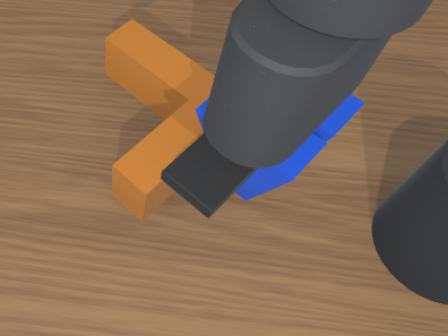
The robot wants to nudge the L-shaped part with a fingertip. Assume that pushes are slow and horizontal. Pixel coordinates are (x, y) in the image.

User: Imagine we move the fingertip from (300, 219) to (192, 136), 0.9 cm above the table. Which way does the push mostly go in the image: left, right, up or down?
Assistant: left

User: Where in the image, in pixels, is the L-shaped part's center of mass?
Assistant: (169, 113)

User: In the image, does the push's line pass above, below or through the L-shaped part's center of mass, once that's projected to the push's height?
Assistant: Through it

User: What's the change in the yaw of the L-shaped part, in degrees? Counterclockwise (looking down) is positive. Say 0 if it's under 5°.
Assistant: 0
